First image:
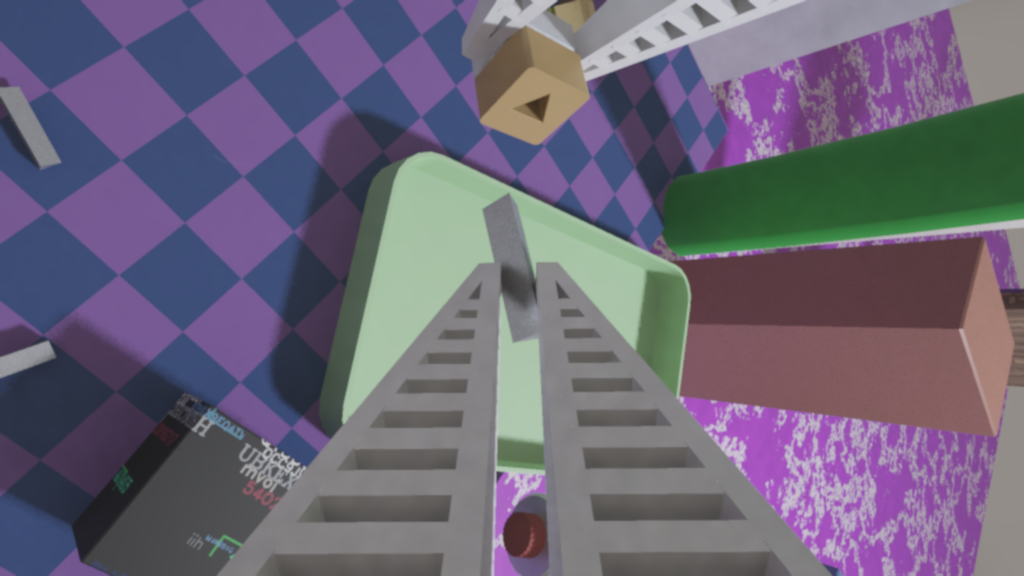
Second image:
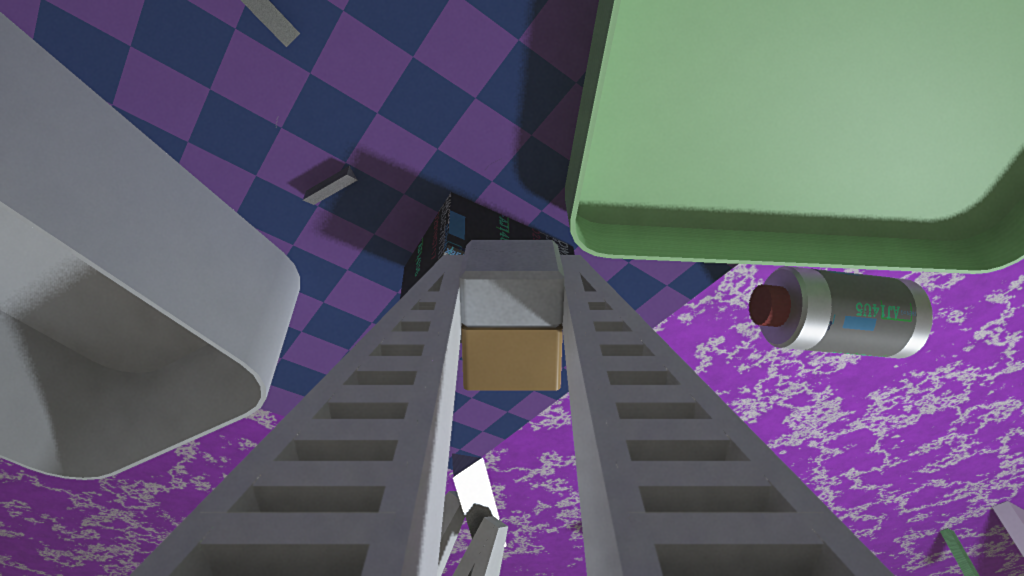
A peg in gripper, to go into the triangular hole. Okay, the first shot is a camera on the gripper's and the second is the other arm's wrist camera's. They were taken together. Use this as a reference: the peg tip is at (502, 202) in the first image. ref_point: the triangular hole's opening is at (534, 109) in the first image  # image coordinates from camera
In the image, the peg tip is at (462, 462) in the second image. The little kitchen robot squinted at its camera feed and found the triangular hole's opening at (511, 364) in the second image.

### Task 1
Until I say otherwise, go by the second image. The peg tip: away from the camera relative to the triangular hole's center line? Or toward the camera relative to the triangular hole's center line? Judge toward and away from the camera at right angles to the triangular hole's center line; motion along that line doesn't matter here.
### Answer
Away

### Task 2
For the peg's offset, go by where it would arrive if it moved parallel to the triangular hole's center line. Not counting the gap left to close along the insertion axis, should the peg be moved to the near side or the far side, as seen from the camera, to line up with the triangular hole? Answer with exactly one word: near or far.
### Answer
near

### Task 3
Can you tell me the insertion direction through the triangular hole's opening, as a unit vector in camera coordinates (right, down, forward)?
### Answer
[0.00, -0.93, -0.38]

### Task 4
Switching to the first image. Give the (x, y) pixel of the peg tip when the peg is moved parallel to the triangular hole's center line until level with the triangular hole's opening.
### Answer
(487, 101)

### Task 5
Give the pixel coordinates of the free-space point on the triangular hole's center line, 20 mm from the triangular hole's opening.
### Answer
(547, 178)

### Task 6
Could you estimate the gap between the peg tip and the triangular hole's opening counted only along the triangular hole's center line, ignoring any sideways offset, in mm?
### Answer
27.8

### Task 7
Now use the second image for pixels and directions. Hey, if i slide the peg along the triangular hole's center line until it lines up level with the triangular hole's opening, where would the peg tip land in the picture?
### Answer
(458, 356)

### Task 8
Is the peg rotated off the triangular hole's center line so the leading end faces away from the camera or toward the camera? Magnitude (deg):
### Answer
4° toward

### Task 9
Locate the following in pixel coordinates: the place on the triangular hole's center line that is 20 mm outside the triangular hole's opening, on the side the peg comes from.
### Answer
(511, 443)

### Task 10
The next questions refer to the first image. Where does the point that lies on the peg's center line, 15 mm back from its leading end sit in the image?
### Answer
(518, 268)

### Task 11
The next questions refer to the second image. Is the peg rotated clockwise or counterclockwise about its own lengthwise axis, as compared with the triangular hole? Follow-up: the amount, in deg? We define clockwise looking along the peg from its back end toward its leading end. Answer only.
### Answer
23° counterclockwise

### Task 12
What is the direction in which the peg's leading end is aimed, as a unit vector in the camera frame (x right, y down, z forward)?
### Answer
[-0.18, -0.88, -0.45]

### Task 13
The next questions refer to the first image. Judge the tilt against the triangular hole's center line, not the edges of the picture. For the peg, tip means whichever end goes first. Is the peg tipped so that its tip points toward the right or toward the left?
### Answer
Its tip points toward the left.

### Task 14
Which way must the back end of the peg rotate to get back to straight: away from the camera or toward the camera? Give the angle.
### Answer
Toward the camera, 11°
